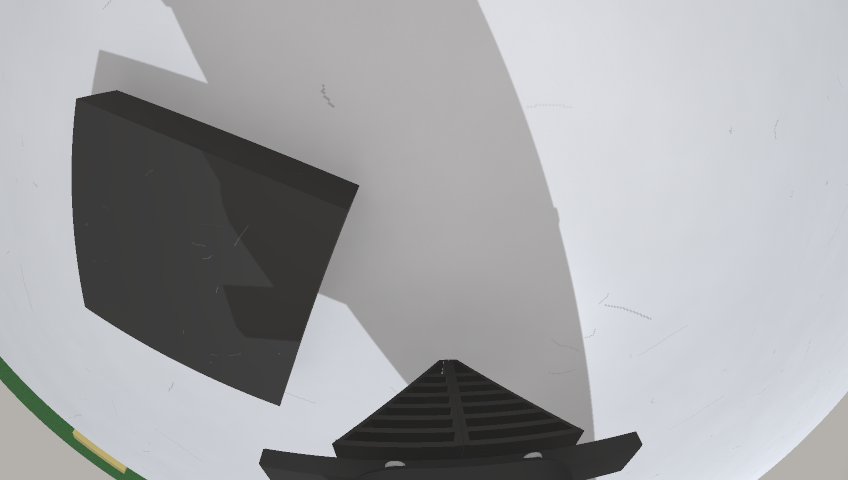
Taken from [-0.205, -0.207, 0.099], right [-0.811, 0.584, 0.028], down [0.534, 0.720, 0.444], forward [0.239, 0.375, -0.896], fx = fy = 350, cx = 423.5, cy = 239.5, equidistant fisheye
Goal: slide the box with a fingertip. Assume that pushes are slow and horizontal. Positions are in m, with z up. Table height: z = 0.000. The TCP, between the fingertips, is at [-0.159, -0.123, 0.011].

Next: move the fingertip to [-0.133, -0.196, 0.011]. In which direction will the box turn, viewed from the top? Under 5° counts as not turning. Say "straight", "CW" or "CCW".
CCW
